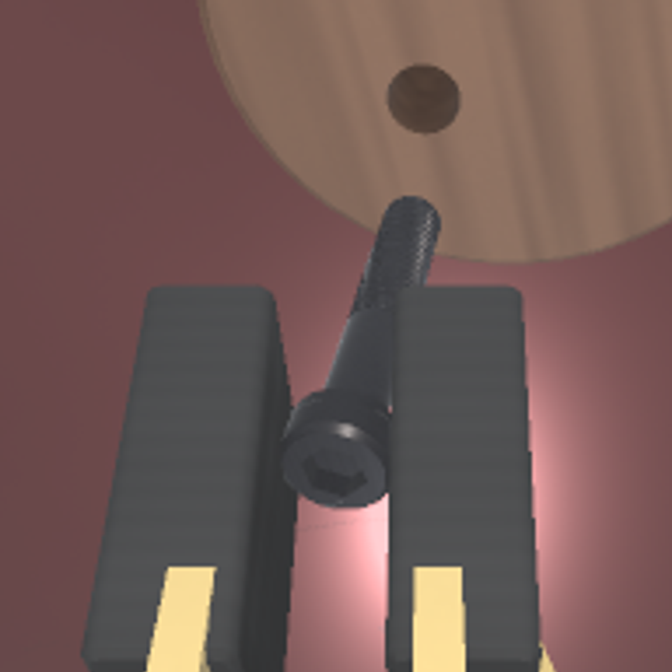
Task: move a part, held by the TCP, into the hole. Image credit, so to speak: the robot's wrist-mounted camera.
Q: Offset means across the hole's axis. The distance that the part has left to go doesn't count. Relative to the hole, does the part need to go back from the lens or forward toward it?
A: Forward toward the lens, 4.9 mm.
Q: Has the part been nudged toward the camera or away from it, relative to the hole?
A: Away from it
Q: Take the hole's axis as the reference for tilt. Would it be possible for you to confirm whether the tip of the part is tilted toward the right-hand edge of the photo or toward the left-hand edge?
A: It is tilted toward the right-hand edge.
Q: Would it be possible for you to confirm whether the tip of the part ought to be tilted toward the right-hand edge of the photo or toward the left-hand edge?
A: It ought to be tilted toward the left-hand edge.
